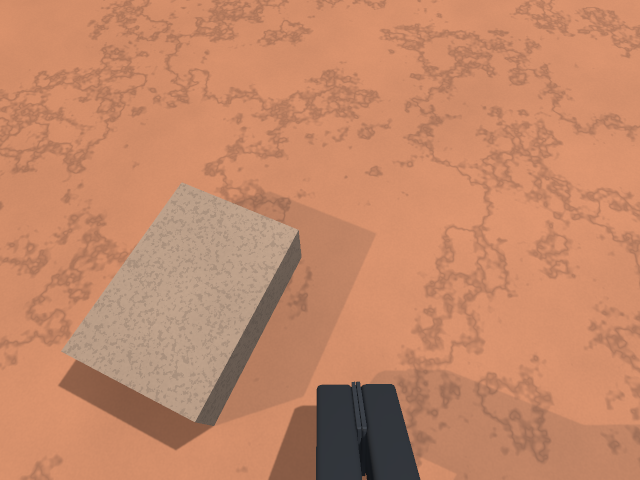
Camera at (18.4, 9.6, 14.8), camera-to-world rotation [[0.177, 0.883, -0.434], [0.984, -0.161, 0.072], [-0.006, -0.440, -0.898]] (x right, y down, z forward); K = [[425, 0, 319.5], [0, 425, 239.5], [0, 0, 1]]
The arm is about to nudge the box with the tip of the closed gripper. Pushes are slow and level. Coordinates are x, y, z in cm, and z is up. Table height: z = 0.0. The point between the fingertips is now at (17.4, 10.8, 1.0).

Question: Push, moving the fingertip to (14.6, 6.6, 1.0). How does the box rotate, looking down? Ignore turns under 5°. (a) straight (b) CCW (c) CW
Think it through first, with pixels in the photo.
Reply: The push goes from (355, 403) to (213, 338).
In the photo, it goes mostly left.
The center of mass is at (197, 298).
The push's line passes below the center of mass.
Pushing left, below the center of mass, turns it clockwise.
Answer: c
